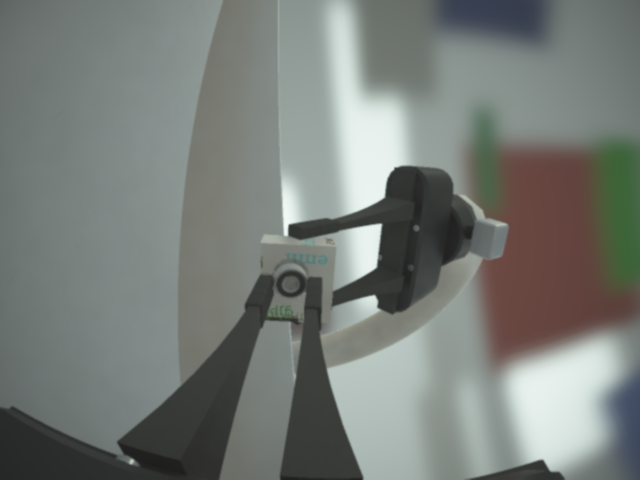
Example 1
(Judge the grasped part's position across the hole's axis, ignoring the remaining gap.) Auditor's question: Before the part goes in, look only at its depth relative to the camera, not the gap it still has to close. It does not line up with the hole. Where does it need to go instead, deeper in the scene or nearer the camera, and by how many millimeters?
Deeper in the scene, 2.0 mm
